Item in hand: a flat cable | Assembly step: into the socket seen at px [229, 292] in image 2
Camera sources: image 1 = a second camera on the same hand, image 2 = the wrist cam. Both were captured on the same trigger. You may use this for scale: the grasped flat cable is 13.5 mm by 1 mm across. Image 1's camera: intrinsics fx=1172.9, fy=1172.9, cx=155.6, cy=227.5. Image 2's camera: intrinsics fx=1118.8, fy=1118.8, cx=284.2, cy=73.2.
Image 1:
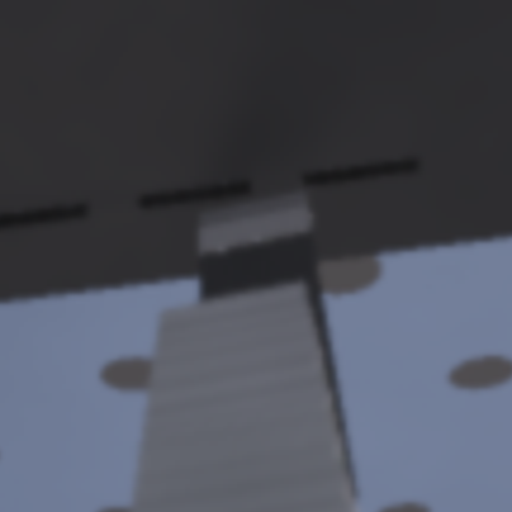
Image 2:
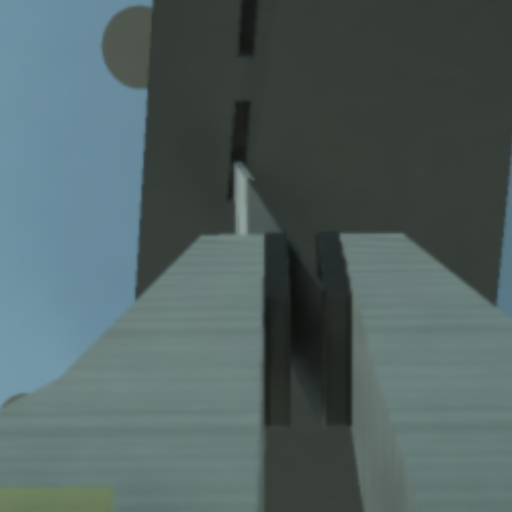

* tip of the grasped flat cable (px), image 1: [252, 206]
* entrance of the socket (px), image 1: [359, 173]
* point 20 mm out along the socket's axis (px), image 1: [382, 273]
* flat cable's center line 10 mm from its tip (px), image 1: [255, 244]
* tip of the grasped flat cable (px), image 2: [238, 208]
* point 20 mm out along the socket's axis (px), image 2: [223, 340]
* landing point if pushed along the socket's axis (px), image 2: [239, 201]
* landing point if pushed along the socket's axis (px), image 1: [250, 184]
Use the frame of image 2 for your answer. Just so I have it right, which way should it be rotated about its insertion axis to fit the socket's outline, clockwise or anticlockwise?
Clockwise
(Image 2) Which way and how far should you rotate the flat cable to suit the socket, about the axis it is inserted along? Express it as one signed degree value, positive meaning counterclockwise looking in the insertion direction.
-5°
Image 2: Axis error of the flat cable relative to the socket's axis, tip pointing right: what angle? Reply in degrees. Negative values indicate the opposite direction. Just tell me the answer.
-10
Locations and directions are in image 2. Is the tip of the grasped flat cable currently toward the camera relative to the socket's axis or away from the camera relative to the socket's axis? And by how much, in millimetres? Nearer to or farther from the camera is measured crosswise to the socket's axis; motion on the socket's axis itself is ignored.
toward, 14 mm
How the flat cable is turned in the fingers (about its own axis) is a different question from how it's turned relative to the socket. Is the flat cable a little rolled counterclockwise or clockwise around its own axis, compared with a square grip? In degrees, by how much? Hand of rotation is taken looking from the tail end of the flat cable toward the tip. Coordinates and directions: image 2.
0°
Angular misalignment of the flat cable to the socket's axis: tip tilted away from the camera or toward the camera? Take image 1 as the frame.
away
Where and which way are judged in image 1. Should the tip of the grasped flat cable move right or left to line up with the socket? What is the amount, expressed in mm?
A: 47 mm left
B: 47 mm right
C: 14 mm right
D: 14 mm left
C
